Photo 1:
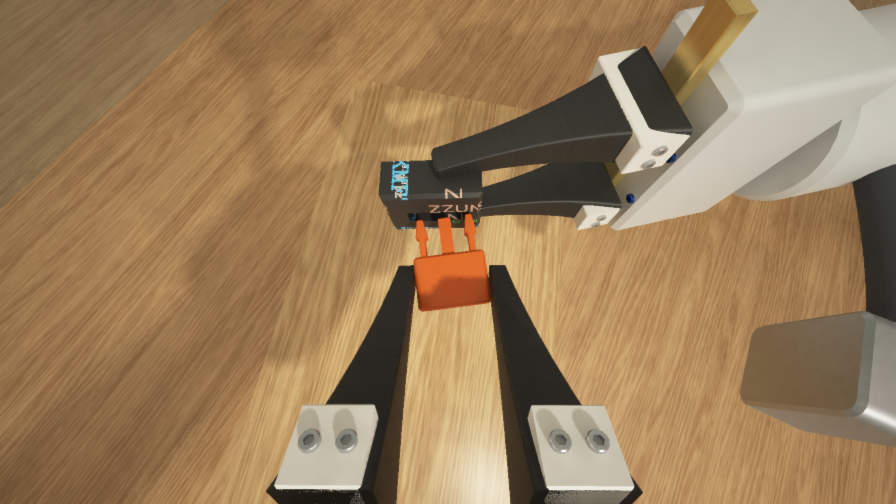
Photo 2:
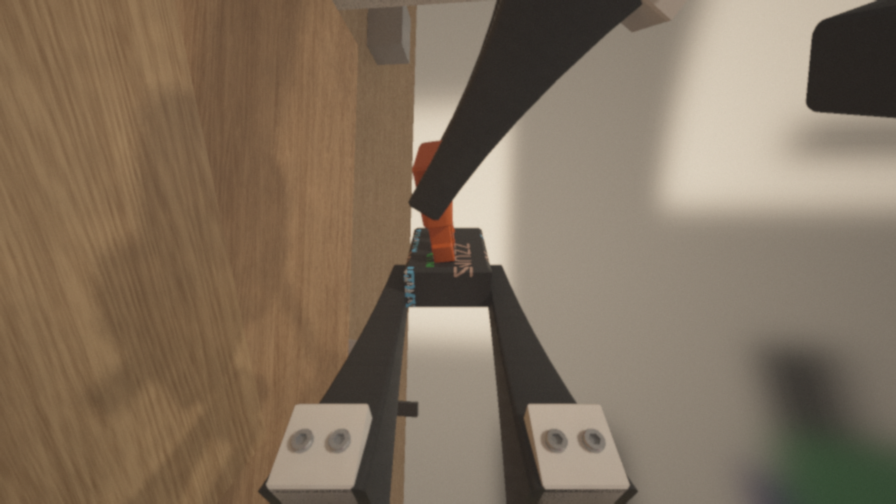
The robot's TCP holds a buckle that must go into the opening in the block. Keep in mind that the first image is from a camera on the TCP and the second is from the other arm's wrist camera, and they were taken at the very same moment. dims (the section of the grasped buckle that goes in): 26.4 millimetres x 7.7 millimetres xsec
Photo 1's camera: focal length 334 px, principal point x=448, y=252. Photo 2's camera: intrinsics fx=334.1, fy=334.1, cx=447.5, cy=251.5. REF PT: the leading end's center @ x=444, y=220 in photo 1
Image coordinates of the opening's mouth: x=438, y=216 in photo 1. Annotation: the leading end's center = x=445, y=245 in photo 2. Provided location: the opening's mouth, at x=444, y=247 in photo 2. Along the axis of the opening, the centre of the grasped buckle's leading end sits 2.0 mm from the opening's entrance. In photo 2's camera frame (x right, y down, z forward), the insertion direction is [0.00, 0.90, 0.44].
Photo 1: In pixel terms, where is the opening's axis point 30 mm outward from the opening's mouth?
x=438, y=281
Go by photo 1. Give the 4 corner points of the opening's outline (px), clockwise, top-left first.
x=406, y=213, x=469, y=211, x=469, y=220, x=409, y=221
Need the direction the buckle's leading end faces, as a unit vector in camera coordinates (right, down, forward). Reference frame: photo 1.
[-0.13, -0.97, 0.21]
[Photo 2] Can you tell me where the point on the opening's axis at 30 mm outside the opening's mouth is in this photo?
x=443, y=175
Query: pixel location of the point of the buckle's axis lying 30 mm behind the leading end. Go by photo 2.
x=433, y=175
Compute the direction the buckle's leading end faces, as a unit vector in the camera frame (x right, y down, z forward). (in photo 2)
[0.13, 0.83, 0.54]
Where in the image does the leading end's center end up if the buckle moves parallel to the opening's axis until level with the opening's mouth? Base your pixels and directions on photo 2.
x=445, y=249
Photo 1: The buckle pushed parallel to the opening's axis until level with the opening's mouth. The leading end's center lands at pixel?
x=444, y=216
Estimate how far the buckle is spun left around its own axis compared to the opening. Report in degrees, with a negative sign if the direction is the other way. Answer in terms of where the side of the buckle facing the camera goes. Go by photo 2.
1
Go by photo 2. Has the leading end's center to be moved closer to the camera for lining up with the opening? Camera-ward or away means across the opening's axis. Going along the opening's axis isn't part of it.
no
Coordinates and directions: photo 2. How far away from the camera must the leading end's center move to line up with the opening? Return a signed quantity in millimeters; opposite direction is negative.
2
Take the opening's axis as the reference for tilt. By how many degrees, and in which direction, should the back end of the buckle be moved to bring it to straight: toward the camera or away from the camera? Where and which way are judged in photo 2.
7°, away from the camera
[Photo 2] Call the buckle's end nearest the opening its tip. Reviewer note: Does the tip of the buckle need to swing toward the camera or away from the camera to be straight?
The tip needs to swing 7° toward the camera.
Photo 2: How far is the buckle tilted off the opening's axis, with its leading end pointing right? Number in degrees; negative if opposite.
8
